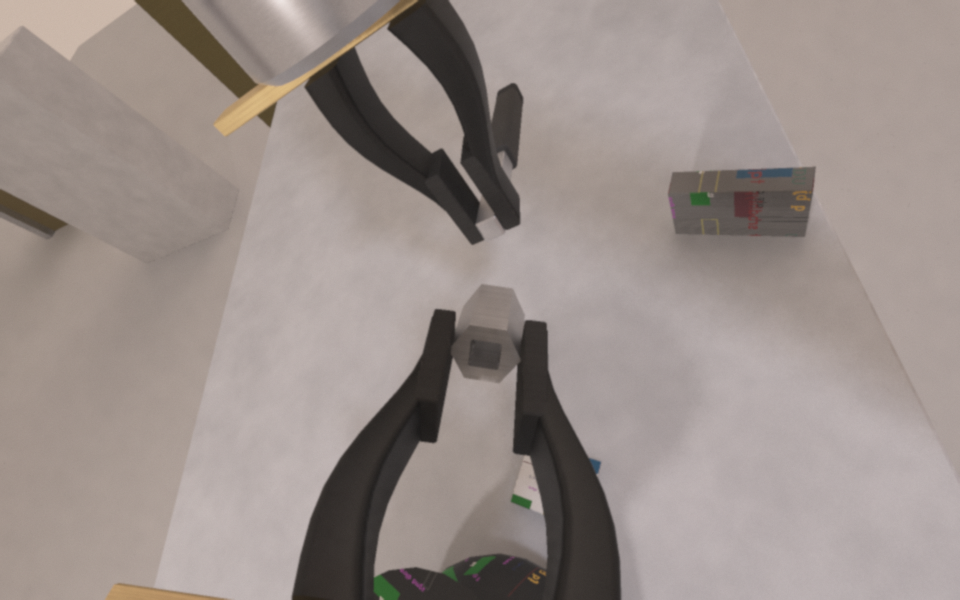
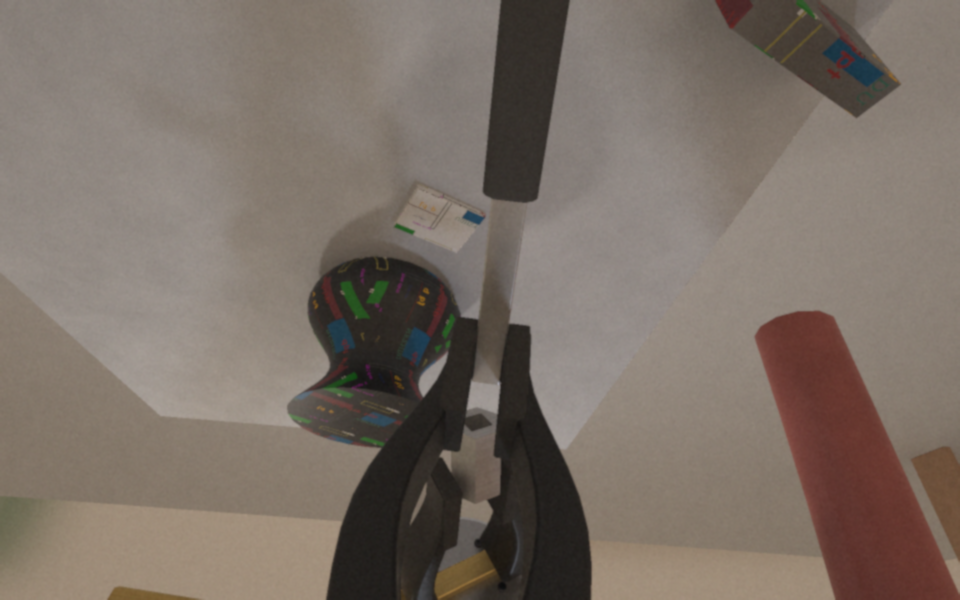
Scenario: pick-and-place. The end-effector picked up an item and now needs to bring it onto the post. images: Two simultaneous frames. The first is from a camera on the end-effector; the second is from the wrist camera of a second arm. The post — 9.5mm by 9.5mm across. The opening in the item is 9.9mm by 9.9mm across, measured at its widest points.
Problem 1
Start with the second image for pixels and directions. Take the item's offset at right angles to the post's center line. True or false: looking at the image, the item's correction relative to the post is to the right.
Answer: True
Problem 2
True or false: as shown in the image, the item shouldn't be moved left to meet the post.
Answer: True
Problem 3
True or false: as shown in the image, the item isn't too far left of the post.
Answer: False
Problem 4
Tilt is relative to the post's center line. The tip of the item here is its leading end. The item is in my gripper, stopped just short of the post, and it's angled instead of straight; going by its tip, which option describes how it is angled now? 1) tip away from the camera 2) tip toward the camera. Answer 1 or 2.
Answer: 1
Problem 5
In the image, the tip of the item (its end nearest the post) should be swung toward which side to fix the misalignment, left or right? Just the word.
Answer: right
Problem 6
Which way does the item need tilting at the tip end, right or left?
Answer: Right
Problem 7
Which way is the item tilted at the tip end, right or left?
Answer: Left
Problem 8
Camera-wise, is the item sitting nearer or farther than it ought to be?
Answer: farther
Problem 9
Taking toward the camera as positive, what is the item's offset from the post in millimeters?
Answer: -12 mm
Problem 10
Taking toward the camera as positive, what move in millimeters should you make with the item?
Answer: 12 mm
